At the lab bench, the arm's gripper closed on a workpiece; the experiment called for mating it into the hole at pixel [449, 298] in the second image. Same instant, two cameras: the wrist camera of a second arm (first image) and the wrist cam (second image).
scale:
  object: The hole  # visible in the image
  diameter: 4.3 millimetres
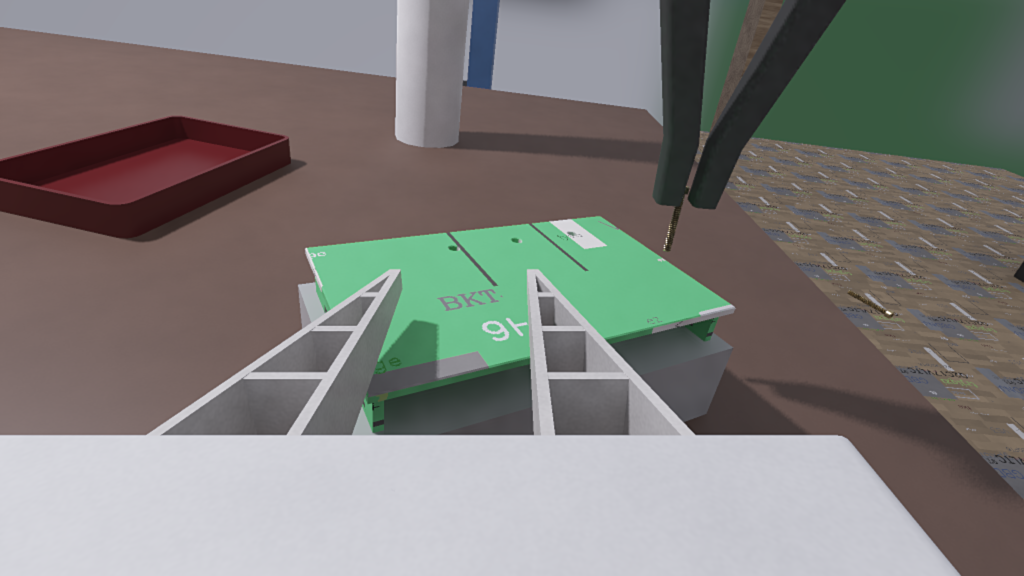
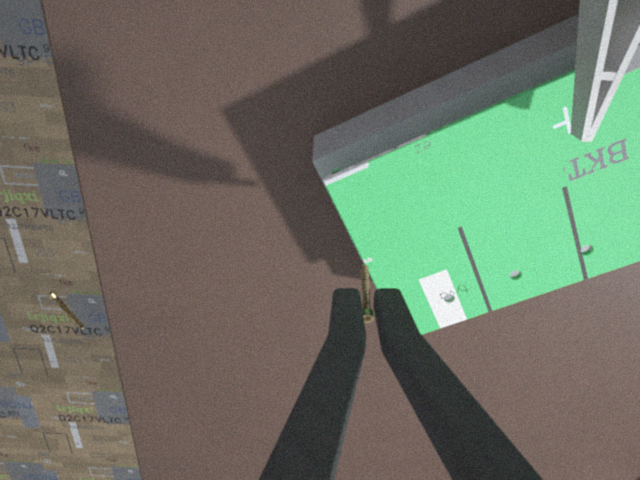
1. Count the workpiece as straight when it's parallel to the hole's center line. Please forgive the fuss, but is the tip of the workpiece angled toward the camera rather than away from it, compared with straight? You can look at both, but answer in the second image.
Yes
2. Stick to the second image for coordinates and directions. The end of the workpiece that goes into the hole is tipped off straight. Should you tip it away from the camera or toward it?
away
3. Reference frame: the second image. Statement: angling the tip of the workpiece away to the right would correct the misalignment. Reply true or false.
false
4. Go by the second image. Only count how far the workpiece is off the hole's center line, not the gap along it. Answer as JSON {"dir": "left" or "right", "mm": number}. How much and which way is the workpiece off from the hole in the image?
{"dir": "left", "mm": 28.2}
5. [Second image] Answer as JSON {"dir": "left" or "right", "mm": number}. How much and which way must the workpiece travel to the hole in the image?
{"dir": "right", "mm": 28.2}
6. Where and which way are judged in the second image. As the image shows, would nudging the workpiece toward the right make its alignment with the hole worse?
No
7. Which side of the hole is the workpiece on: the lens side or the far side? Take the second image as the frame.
the lens side
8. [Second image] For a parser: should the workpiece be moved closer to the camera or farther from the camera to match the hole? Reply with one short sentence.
It should be moved farther from the camera.
